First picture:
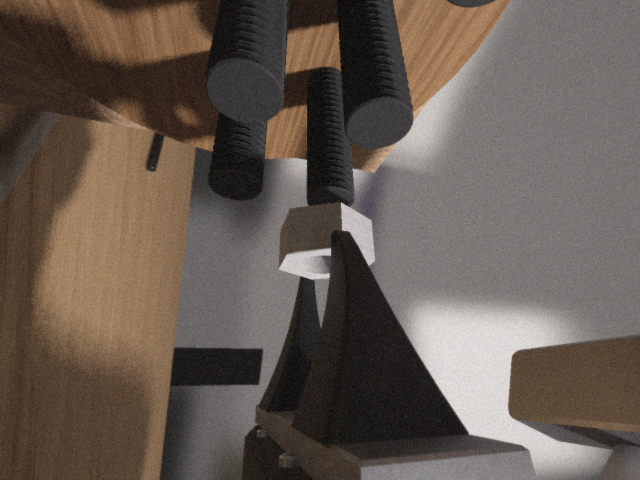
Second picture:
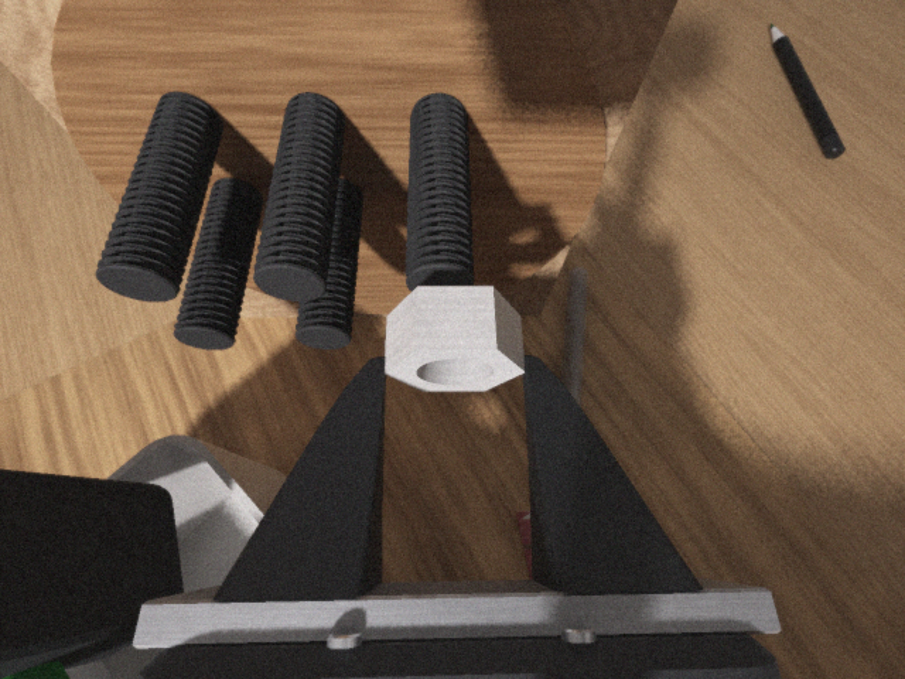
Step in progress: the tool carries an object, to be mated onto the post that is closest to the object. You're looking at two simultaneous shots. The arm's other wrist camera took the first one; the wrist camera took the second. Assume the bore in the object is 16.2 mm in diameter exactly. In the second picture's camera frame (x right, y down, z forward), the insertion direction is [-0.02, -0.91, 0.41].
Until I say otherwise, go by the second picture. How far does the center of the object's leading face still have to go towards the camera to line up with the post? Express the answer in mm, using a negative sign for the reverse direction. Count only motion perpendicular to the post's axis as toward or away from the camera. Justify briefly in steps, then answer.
The second picture: leading end at (453, 314), post at (440, 285)
The first picture: leading end at (324, 224), post at (330, 201)
Let g be the gap along the axis, d the offset away from the second picture's camera, and s the offset to the right in the second picture
s ≈ 3.0 mm
In the second picture it looks 6.6 mm out along the axis: 0.86 g + 0.52 d - 0.01 s = 6.6
In the first picture it looks -2.2 mm across the axis (right is positive): -0.94 d - 0.33 s = -2.2
Solving: g = 6.9 mm, d = 1.3 mm
Final answer: 1.3

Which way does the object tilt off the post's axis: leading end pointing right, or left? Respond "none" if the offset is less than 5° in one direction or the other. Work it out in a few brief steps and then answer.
Leading end at (453, 314)
10 mm back along its center line: (454, 356)
If it were straight, that would be at (454, 356)
The difference has a component of 0.0 px left
At about 4.71 px/mm, that's 0.0 / 4.71 = 0.0 mm
Its rear end leans asin(0.0 / 10) = 0° that way
Final answer: none

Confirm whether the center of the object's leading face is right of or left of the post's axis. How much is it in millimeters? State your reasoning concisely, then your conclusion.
Leading end at (453, 314), post at (440, 285)
Gap along the axis ≈ 7.0 mm
Pushed straight on, it lands at (453, 287)
Its miss has a component of 13.3 px right
Scale that way ≈ 4.41 px/mm
Offset = 13.3 / 4.41 = 3.0 mm
Final answer: right, 3.0 mm
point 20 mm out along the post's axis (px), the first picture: (332, 260)
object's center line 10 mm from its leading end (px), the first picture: (325, 254)
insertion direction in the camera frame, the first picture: [-0.01, -0.91, 0.41]
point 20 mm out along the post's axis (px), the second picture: (440, 368)
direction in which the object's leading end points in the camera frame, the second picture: [-0.02, -0.91, 0.40]
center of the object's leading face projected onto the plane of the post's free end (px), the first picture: (324, 205)
